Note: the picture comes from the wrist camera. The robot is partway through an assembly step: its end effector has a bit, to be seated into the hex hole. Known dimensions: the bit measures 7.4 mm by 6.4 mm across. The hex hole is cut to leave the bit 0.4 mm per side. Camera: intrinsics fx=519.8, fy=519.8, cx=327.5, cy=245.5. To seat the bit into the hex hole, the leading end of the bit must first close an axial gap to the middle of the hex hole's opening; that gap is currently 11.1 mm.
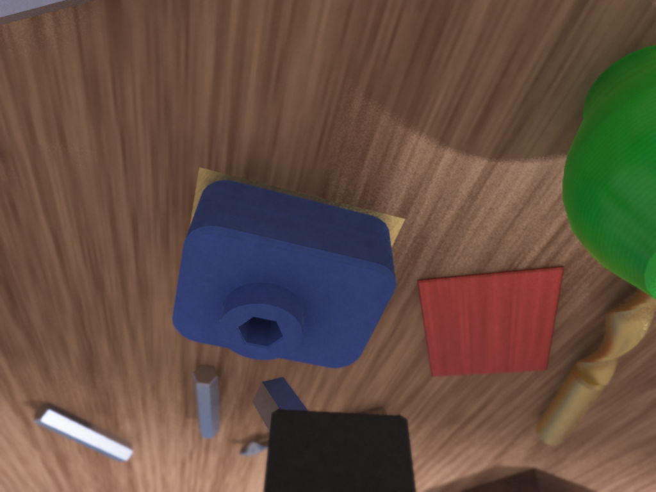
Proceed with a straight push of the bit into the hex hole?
No. Swing the bit's rear end 21° to the left and 27° further from the camera, pivoting on its tip. Twist it 12° clockwise, as seen from its rear end. Move the bit 3.4 mm to the left and 2.4 mm nearer to the camera. Then push it straight in.
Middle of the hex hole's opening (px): [260, 333]
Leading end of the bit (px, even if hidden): [272, 395]
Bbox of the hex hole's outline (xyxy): [239, 318, 282, 347]
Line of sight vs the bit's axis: 35°
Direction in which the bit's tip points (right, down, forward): [-0.42, -0.24, 0.88]
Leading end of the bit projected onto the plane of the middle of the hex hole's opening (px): [278, 343]
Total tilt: 34°
